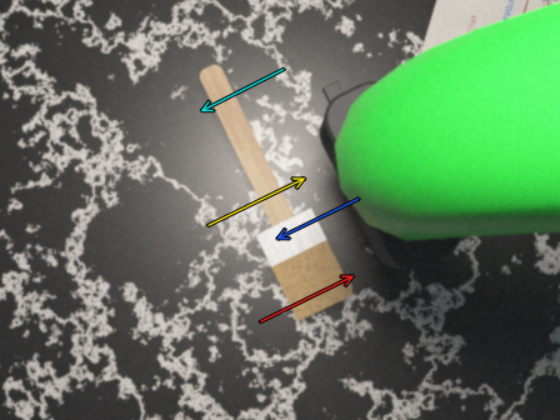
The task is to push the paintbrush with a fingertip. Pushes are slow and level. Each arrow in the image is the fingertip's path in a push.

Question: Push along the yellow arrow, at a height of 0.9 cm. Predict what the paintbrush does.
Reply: It slides, and turns clockwise by about 25° (seen from above).
